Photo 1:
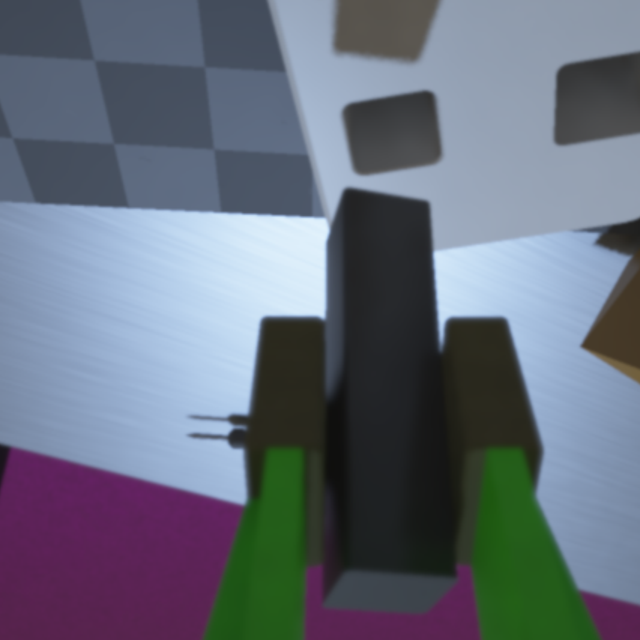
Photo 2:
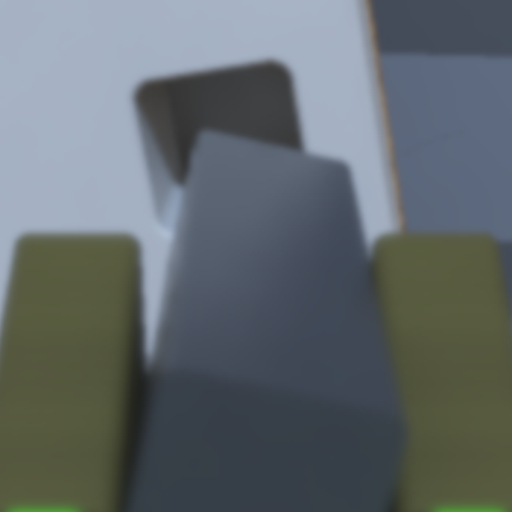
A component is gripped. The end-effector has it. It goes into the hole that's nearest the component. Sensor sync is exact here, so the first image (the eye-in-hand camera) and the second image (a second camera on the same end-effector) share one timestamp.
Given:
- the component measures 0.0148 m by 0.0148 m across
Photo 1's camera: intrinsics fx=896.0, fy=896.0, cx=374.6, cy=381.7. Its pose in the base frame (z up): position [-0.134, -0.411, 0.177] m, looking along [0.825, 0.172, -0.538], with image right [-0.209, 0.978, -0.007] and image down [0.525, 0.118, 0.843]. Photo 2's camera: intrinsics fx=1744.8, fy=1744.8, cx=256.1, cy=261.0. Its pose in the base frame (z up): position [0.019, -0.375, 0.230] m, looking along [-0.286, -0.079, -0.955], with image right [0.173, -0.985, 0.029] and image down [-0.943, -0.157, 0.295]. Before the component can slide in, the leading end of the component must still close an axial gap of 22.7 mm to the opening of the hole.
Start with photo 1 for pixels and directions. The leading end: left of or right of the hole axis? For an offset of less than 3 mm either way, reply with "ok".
Left
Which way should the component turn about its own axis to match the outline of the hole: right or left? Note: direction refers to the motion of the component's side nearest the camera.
Left
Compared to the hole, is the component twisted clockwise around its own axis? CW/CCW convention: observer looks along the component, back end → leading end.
Yes
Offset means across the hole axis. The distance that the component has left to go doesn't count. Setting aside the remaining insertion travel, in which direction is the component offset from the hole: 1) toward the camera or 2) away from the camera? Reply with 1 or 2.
1
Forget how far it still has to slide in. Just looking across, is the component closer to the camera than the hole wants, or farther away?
closer
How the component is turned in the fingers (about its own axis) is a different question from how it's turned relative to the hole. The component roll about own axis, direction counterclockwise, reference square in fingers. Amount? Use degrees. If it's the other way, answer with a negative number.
-13
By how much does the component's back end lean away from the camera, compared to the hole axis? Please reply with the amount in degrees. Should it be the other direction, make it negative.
1
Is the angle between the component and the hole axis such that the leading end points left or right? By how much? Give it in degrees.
Right, 4°
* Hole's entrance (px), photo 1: [393, 134]
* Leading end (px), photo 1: [376, 223]
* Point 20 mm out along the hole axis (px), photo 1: [405, 214]
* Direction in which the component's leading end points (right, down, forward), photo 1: [-0.02, -0.85, 0.53]
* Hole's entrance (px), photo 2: [222, 150]
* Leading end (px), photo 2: [258, 221]
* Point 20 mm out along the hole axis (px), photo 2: [205, 203]
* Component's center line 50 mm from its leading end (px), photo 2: [258, 419]
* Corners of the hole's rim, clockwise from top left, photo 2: [129, 85], [288, 60], [314, 214], [159, 237]
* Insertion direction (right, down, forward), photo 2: [0.06, -0.31, 0.95]
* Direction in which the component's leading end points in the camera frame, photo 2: [0.00, -0.28, 0.96]
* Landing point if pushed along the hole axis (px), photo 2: [271, 159]
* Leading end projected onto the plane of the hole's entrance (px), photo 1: [366, 132]
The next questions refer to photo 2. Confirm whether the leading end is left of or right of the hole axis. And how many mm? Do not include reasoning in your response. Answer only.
Right, 5.2 mm
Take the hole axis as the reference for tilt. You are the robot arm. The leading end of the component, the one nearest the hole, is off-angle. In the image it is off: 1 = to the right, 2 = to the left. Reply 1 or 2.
2
